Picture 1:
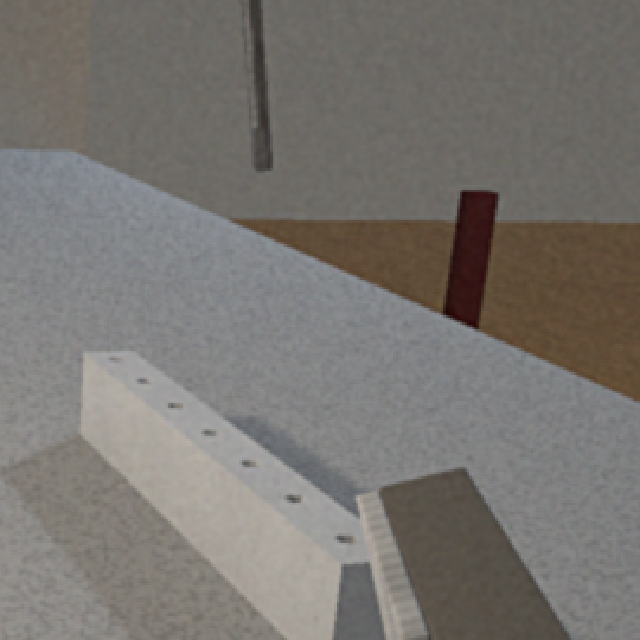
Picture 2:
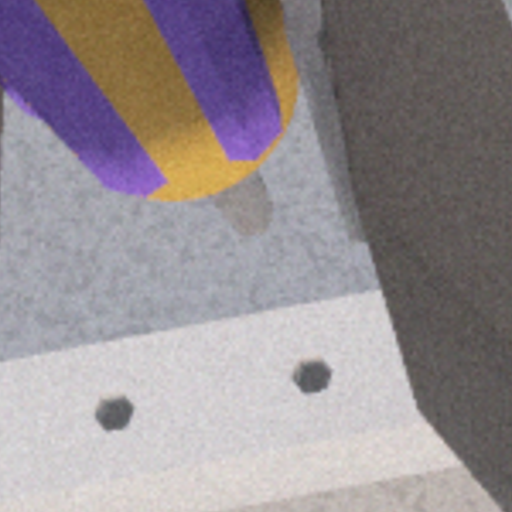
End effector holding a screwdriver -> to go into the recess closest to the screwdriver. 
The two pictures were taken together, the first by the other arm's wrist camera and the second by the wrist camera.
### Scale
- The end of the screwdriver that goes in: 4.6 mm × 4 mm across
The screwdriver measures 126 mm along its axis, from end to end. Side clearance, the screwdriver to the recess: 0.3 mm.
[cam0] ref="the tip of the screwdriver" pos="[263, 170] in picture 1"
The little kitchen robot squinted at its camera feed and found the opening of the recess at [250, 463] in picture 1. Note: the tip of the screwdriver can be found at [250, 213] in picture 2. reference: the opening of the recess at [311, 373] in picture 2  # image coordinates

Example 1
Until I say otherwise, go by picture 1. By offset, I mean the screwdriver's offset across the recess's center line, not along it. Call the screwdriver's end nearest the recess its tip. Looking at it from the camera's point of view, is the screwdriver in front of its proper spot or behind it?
front

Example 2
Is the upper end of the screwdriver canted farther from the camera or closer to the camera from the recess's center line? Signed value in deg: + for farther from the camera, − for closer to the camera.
-4.4

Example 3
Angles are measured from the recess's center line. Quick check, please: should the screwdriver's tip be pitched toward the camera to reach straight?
Yes

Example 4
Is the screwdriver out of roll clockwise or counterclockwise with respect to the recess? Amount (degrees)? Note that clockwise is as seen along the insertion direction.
0.0°

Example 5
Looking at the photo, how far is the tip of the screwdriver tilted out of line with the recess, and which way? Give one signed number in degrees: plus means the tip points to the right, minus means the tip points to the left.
9.4°

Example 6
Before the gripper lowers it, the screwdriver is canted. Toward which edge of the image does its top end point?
Left
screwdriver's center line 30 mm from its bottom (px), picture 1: [253, 33]
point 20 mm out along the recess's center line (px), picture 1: [258, 386]
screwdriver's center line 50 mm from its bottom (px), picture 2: [188, 101]
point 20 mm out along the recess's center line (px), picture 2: [297, 328]
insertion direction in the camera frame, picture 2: [0.14, 0.52, 0.84]
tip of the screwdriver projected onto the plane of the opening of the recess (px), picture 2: [315, 408]
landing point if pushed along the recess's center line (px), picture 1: [235, 464]
